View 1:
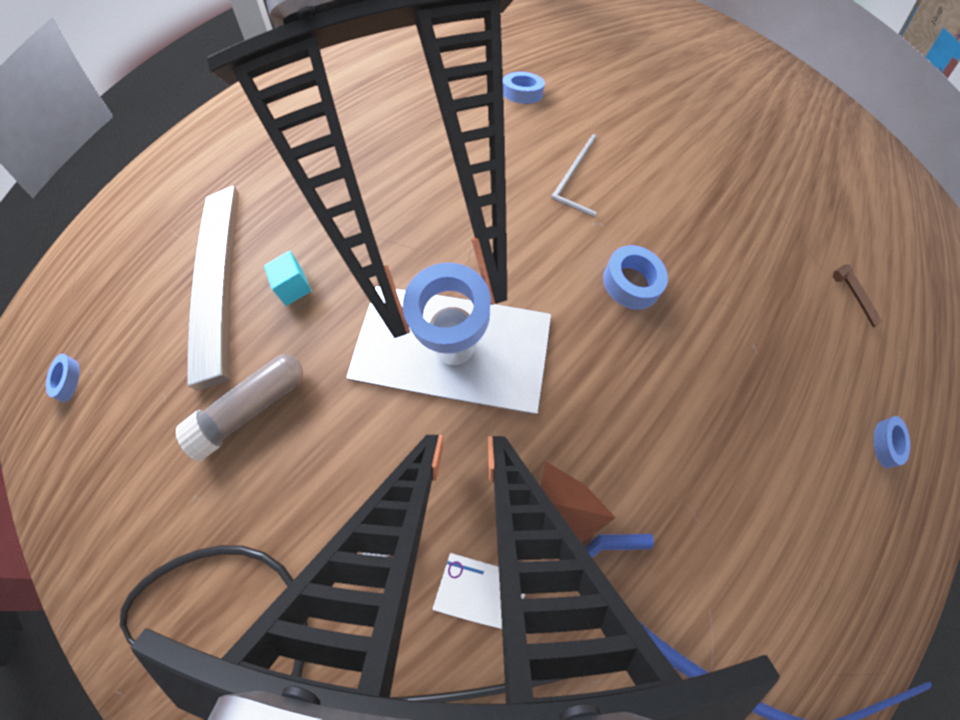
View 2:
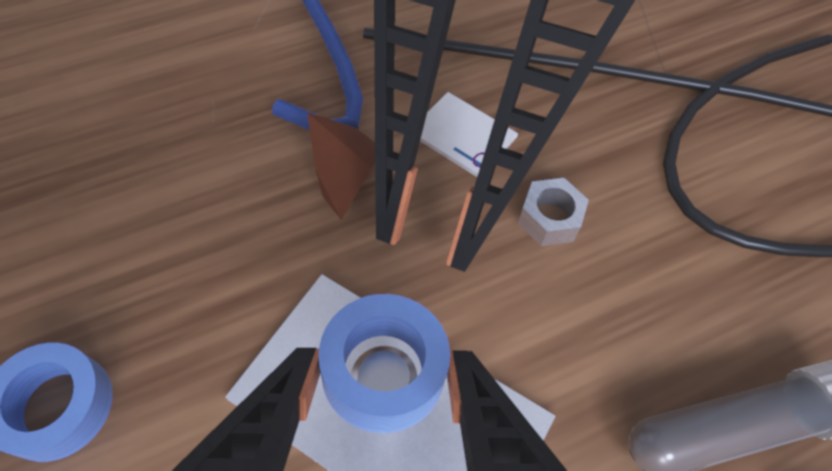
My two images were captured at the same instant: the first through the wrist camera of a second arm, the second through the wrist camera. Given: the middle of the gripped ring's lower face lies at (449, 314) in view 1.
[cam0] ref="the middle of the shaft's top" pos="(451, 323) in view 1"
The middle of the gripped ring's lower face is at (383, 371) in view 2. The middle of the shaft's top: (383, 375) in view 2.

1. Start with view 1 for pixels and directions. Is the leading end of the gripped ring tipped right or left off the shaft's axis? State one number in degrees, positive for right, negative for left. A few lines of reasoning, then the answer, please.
Leading end at (449, 314)
10 mm back along its center line: (446, 303)
If it were straight, that would be at (447, 300)
The difference has a component of 0.8 px left
At about 2.96 px/mm, that's 0.8 / 2.96 = 0.3 mm
Its tail end leans asin(0.3 / 10) = 2° that way, so its leading end points right
=> 2

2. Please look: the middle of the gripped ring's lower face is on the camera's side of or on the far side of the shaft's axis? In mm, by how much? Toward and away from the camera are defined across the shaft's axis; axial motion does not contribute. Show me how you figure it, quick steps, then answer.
View 1: leading end at (449, 314), shaft at (451, 323)
View 2: leading end at (383, 371), shaft at (383, 375)
Let g be the gap along the axis, d the offset away from view 1's camera, and s the offset to the right in view 1
s ≈ -0.2 mm
In view 1 it looks 3.5 mm out along the axis: 0.45 g + 0.89 d = 3.5
In view 2 it looks 1.1 mm out along the axis: 0.28 g - 0.92 d + 0.28 s = 1.1
Solving: g = 6.4 mm, d = 0.7 mm
=> Far side, 0.7 mm

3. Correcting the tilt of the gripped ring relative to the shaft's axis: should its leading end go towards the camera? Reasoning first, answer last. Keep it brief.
Leading end at (449, 314)
10 mm back along its center line: (446, 303)
If it were straight, that would be at (447, 300)
The difference has a component of 2.7 px towards the camera
At about 2.55 px/mm, that's 2.7 / 2.55 = 1.1 mm
Its tail end leans asin(1.1 / 10) = 6° that way, so its leading end points away from the camera
=> Yes
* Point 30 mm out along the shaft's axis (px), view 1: (444, 280)
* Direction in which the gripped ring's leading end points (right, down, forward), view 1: [0.00, 0.26, 0.96]
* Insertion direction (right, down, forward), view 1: [-0.01, 0.37, 0.93]
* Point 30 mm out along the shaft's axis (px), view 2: (381, 334)
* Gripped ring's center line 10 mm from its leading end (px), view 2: (384, 354)
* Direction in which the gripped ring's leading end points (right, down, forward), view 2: [-0.07, 0.57, 0.82]
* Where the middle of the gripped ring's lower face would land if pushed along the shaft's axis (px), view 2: (383, 378)
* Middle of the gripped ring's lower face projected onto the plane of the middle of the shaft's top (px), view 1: (450, 322)
